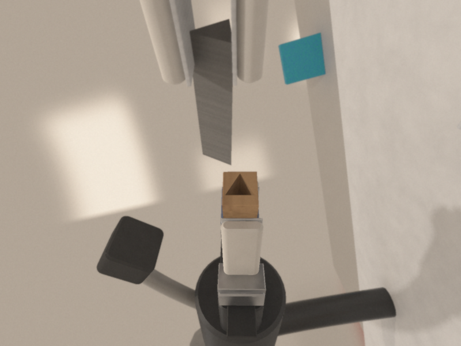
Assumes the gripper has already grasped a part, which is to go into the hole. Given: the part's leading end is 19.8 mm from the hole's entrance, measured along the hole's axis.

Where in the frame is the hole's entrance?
(240, 187)
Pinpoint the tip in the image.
(220, 153)
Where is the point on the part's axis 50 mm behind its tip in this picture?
(217, 43)
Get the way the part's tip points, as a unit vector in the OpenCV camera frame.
[-0.01, 0.58, 0.82]
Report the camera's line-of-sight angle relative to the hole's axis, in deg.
31°
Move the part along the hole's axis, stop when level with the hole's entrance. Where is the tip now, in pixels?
(222, 177)
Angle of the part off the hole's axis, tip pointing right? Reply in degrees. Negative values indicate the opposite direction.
-2
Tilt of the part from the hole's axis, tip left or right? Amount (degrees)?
left, 2°
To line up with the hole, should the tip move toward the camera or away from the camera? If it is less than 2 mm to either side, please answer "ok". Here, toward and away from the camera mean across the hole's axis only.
toward
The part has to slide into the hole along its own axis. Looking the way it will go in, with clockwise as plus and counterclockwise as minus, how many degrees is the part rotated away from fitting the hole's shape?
+25°
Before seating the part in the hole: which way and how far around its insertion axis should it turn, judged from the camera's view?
counterclockwise 25°
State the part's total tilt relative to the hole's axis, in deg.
2°
